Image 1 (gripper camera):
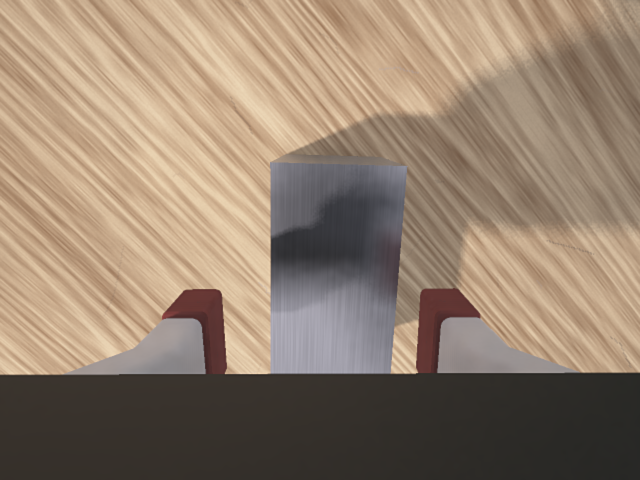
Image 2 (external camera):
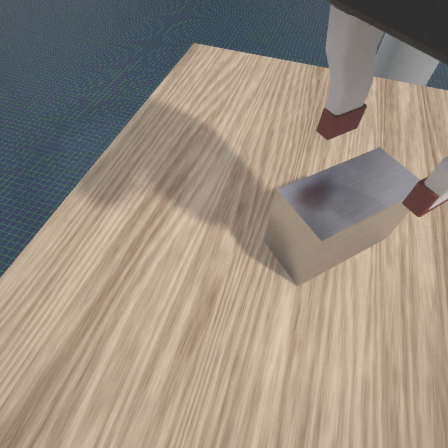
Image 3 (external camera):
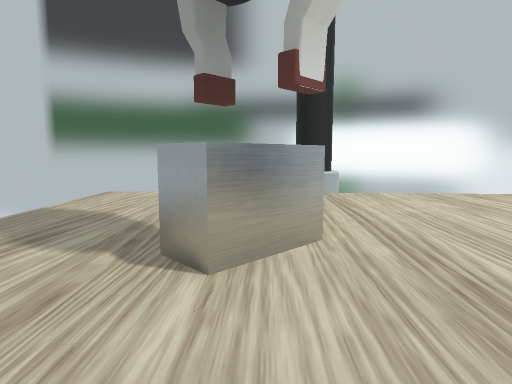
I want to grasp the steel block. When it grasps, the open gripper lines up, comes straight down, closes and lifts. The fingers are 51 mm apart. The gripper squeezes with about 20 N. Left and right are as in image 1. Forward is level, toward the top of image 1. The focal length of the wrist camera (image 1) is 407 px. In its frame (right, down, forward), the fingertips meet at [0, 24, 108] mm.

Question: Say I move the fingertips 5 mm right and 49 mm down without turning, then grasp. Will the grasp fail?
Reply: No

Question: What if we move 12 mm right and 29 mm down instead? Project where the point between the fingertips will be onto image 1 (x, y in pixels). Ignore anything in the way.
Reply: [357, 290]

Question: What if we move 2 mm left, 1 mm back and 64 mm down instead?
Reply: [316, 261]
